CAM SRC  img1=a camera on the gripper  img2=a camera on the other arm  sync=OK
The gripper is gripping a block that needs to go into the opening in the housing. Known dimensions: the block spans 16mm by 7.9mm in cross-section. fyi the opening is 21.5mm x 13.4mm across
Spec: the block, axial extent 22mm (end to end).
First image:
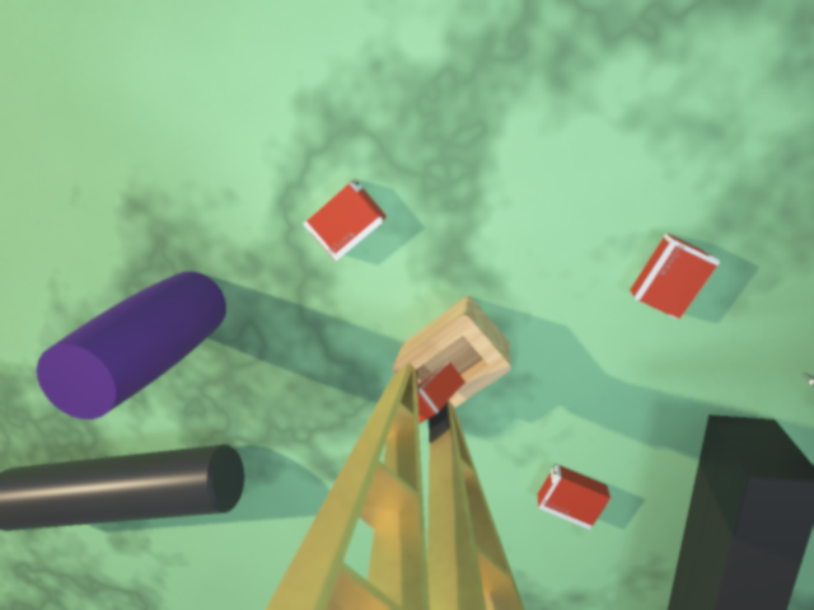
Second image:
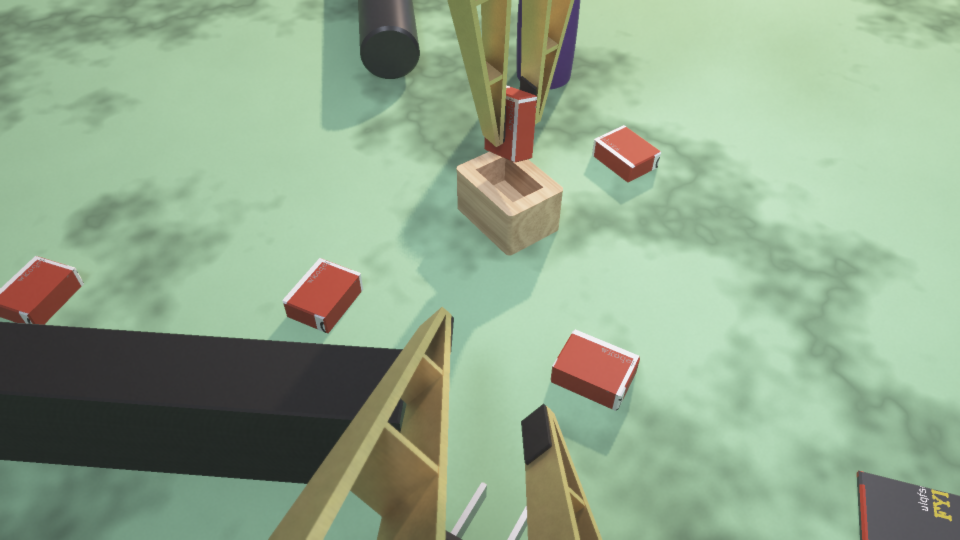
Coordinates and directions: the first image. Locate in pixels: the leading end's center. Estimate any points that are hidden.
(441, 382)
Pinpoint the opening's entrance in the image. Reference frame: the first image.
(450, 368)
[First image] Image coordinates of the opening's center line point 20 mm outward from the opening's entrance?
(444, 398)
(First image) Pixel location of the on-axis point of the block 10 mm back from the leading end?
(426, 396)
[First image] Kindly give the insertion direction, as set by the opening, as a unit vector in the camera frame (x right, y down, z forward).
[0.14, -0.36, 0.92]
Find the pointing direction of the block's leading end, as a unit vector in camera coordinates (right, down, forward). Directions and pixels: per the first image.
[0.46, -0.31, 0.83]
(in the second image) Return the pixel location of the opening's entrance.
(509, 178)
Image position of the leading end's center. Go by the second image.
(507, 154)
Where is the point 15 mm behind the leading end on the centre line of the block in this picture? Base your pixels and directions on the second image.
(510, 111)
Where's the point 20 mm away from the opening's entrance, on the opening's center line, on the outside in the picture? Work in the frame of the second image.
(511, 131)
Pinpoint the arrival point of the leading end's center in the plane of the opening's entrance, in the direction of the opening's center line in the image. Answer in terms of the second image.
(507, 174)
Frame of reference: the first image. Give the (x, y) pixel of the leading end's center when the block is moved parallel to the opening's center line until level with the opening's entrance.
(443, 370)
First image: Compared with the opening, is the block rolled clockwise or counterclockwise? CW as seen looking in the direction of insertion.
counterclockwise
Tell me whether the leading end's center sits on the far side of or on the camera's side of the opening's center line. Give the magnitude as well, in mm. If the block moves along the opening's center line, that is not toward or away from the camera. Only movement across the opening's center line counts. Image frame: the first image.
1.2 mm to the far side
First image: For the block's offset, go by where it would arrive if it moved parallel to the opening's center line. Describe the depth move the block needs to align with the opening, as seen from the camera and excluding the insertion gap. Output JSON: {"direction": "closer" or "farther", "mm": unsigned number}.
{"direction": "closer", "mm": 1.2}
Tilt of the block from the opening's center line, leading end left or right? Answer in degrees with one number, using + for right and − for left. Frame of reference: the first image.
19
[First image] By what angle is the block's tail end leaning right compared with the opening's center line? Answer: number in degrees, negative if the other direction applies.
-19
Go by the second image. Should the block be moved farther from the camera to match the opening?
No
